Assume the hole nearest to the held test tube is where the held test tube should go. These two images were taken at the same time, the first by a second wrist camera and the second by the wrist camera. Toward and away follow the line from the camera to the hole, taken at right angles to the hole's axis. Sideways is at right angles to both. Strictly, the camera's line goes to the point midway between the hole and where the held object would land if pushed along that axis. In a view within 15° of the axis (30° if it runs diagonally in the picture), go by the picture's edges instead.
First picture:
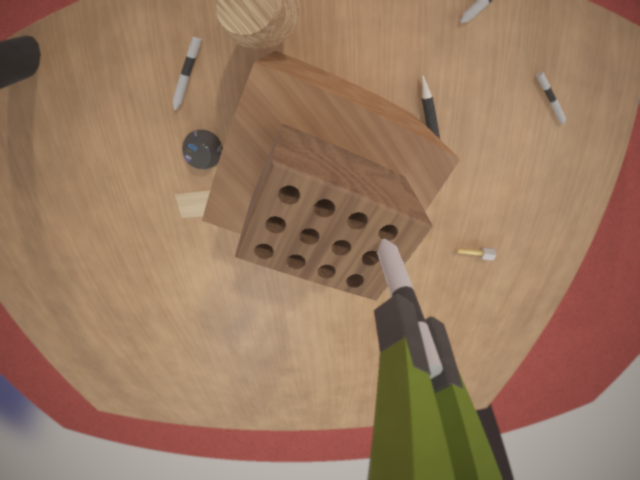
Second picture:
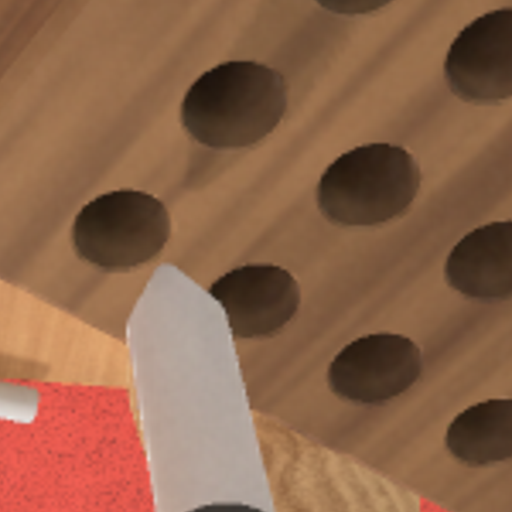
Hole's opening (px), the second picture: [122, 232]
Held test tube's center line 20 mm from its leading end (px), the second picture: [192, 405]
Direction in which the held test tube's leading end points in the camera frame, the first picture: [-0.06, -0.58, 0.81]
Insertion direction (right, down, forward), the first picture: [-0.03, -0.59, 0.81]
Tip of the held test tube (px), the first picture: [383, 240]
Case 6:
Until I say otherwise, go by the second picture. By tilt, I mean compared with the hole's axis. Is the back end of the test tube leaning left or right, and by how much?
Left, 2°
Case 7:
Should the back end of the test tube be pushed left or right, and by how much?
Right, 2°
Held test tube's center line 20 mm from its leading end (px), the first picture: [393, 267]
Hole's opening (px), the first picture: [388, 233]
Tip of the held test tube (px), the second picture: [165, 273]
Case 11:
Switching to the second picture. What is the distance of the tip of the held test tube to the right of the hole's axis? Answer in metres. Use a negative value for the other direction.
0.0033
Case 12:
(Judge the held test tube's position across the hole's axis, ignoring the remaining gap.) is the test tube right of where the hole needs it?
yes
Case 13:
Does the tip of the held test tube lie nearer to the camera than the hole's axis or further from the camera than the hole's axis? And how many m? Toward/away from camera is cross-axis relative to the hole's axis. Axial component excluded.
0.0017 m further
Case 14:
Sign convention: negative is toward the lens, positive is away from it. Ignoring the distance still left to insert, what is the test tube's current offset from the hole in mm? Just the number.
1.7
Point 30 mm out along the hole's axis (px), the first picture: [401, 273]
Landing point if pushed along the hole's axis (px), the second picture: [156, 236]
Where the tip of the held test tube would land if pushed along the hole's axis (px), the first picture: [381, 233]
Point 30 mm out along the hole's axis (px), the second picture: [167, 425]
